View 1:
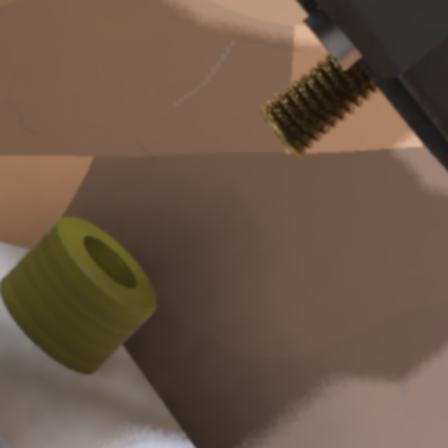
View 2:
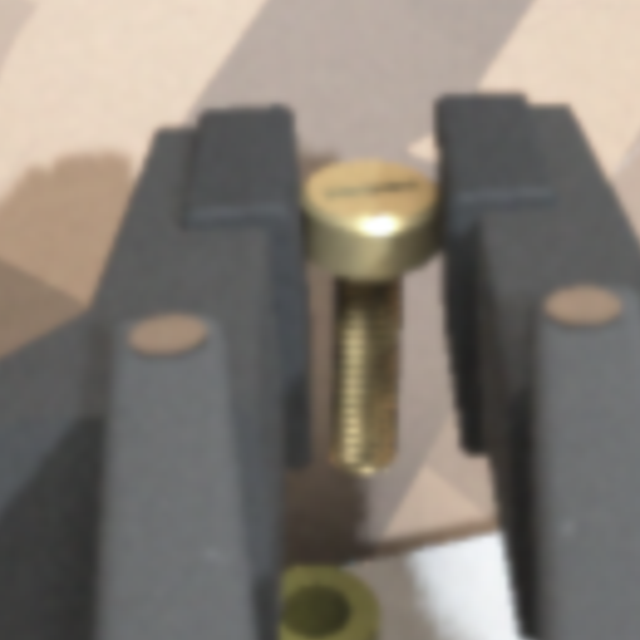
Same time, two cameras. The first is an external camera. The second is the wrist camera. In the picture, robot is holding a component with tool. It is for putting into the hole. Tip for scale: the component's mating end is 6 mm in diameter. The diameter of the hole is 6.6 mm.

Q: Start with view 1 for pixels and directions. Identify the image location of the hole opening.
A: (110, 262)
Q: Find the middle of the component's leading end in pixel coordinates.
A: (279, 133)
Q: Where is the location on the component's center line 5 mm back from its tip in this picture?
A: (322, 98)
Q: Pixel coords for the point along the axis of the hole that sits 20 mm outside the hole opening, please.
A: (258, 110)
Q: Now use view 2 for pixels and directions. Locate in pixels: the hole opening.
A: (315, 611)
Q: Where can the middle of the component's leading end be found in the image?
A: (363, 454)
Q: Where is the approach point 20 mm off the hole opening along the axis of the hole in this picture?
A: (316, 457)
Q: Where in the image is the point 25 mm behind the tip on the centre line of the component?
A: (371, 199)
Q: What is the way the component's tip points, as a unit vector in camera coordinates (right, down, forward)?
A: [-0.06, 0.88, 0.48]
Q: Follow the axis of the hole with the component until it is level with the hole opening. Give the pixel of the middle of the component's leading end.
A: (359, 612)
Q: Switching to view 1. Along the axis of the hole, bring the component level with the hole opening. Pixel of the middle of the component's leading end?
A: (125, 291)
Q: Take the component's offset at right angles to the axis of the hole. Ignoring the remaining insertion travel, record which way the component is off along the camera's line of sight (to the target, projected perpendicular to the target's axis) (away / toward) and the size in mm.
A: Toward, 2.8 mm
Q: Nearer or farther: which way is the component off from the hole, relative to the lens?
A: Nearer
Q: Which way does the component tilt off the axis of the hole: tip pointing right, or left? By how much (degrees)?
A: left, 6 degrees
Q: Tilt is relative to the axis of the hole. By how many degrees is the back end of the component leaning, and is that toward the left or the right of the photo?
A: 6°, toward the right.
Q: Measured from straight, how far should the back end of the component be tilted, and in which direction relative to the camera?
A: 6°, toward the camera
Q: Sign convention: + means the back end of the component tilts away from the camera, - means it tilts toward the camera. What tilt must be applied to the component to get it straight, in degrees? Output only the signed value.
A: -6
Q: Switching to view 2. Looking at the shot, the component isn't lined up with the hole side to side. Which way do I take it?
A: Left
